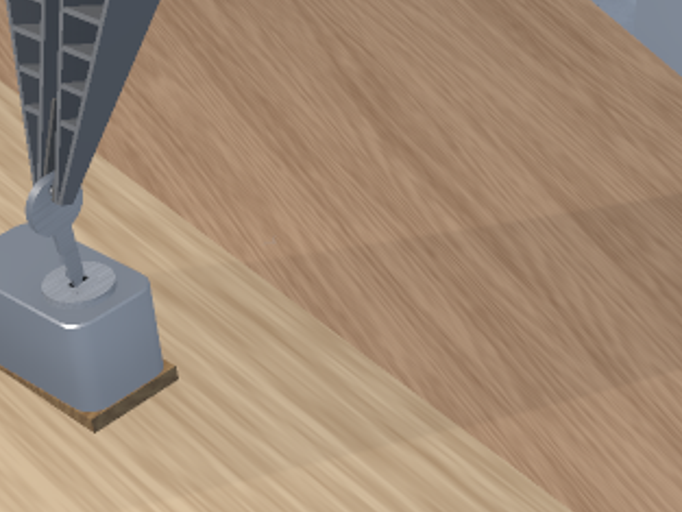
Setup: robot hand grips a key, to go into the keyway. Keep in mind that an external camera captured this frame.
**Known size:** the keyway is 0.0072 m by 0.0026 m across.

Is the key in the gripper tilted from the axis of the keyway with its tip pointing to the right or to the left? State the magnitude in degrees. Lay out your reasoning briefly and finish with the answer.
Tip at (76, 284)
30 mm back along its center line: (56, 211)
If it were straight, that would be at (60, 203)
The difference has a component of 5.8 px to the left
At about 3.32 px/mm, that's 5.8 / 3.32 = 1.7 mm
Its rear end leans asin(1.7 / 30) = 3° that way, so its tip points to the right
So: right, 3 degrees

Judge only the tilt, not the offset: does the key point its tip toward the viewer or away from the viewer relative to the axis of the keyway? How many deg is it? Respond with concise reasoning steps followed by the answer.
If it were straight, the key would be seen about 57° from end-on
It's seen about 50° from end-on
Its rear end leans 57 - 50 = 7° toward the viewer, so its tip points away from the viewer
So: away, 7 degrees

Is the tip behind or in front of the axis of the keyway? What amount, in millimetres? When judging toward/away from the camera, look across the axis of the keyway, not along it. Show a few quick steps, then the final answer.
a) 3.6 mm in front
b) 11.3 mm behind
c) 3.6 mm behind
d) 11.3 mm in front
Tip at (76, 284), keyway at (78, 281)
Gap along the axis ≈ 1.3 mm
Pushed straight in, it lands at (77, 288)
Its miss has a component of 6.2 px toward the viewer
Scale that way ≈ 1.71 px/mm
Offset = 6.2 / 1.71 = 3.6 mm
So: a
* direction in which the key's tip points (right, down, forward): [0.08, 0.70, 0.71]
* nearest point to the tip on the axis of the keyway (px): (77, 278)
